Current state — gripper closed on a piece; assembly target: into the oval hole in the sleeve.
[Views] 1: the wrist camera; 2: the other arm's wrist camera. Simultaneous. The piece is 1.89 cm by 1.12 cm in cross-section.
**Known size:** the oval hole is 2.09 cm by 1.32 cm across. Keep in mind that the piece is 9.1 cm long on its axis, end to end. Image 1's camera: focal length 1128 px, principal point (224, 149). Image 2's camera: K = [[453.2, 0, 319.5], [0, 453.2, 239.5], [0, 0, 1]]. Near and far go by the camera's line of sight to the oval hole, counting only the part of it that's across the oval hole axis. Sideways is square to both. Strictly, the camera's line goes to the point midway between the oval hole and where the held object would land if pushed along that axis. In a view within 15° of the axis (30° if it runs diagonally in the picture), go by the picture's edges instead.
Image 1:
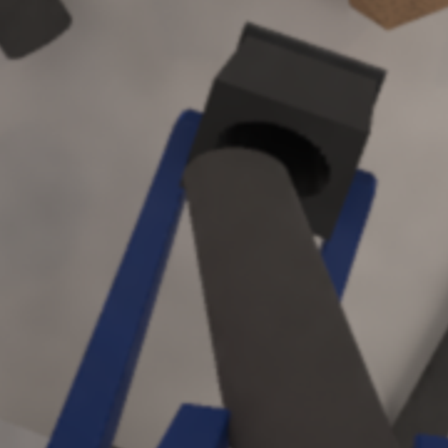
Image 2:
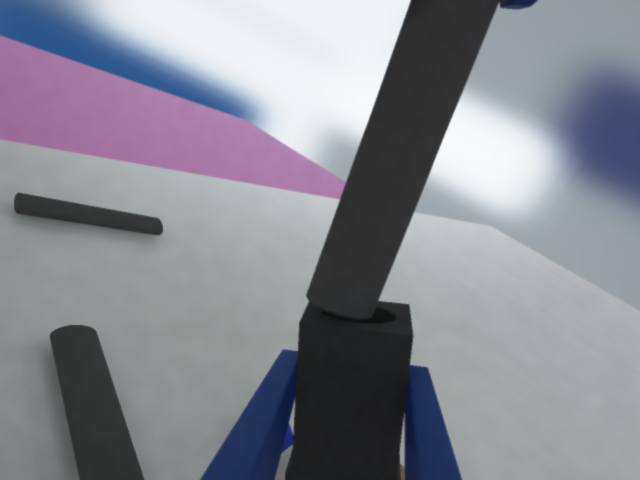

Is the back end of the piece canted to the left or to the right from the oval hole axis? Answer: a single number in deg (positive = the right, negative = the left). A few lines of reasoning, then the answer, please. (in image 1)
Tip at (235, 175)
50 mm back along its center line: (275, 312)
If it were straight, that would be at (181, 284)
The difference has a component of 97.1 px to the right
At about 7.36 px/mm, that's 97.1 / 7.36 = 13.2 mm
Its back end leans asin(13.2 / 50) = 15° that way, so its tip points to the left
Answer: 15
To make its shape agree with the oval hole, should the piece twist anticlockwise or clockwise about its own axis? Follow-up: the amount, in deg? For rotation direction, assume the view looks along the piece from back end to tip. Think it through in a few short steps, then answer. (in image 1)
Across its tip, its midline runs from (188, 173) to (281, 178)
Matched to the oval hole, that would run from (190, 164) to (279, 187)
So it's rolled about 12° anticlockwise
Answer: clockwise, 12°
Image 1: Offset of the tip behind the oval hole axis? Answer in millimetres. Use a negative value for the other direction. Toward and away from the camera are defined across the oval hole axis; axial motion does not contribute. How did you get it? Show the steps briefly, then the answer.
Image 1: tip at (235, 175), oval hole at (272, 160)
Image 2: tip at (338, 308), oval hole at (358, 312)
Let g be the gap along the axis, d the offset away from image 1's camera, and s the offset to the right in image 1
s ≈ -4.9 mm
In image 1 it looks 5.0 mm out along the axis: 0.3 g + 0.95 d + 0.04 s = 5.0
In image 2 it looks 0.6 mm out along the axis: 0.92 g - 0.38 d - 0.04 s = 0.6
Solving: g = 2.4 mm, d = 4.7 mm
Answer: 4.7
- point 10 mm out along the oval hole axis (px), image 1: (265, 177)
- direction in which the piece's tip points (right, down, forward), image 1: [-0.10, -0.35, 0.93]
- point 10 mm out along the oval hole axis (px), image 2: (361, 278)
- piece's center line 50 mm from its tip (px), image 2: (407, 126)
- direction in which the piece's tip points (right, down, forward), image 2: [-0.32, 0.91, 0.27]
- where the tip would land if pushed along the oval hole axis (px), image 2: (337, 316)
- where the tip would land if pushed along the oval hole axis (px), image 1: (237, 172)
